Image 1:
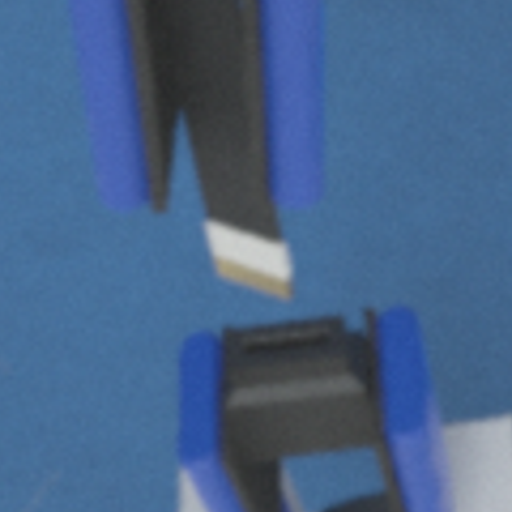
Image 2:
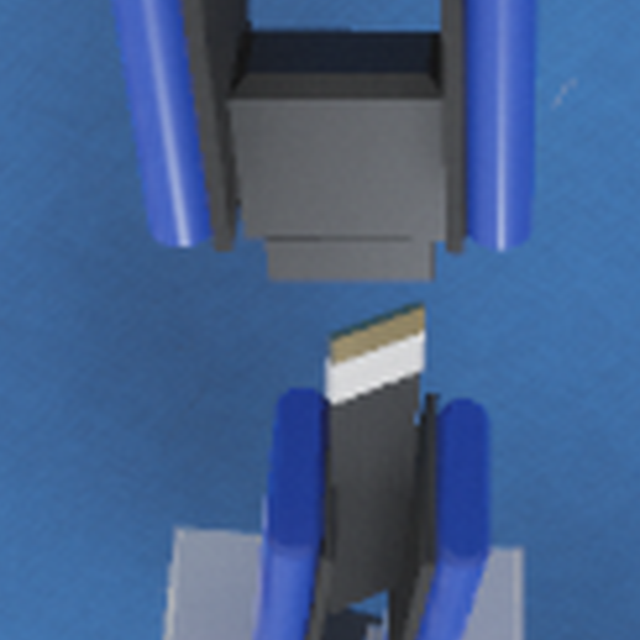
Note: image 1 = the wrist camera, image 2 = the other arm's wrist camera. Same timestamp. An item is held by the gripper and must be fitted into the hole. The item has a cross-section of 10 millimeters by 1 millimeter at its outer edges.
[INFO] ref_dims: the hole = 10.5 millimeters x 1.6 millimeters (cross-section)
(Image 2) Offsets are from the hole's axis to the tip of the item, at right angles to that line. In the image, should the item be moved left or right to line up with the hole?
Left
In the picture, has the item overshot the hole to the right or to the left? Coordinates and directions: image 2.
It has overshot to the right.
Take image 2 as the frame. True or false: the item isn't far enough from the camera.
False
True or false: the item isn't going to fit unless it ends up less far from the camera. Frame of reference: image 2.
True
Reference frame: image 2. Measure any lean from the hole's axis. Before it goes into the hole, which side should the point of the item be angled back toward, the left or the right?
It should be angled back toward the left.
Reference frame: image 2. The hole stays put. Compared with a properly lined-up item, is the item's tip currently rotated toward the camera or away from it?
The tip is rotated 5° toward the camera.
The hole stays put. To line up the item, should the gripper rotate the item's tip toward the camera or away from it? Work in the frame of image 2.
Rotate the tip 5° away from the camera.
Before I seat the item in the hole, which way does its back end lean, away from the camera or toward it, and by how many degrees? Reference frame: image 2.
Away from the camera, by 5 degrees.
